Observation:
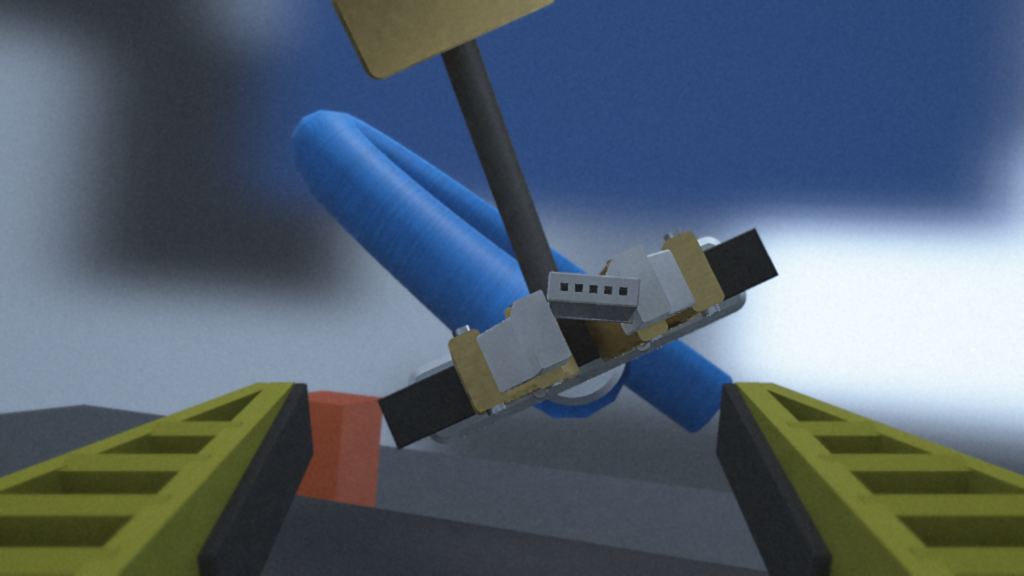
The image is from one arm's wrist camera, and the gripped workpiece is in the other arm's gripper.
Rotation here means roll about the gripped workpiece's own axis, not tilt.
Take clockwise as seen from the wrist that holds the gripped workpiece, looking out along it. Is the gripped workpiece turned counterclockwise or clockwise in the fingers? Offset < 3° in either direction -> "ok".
Counterclockwise

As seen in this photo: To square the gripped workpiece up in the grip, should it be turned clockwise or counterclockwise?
Counterclockwise
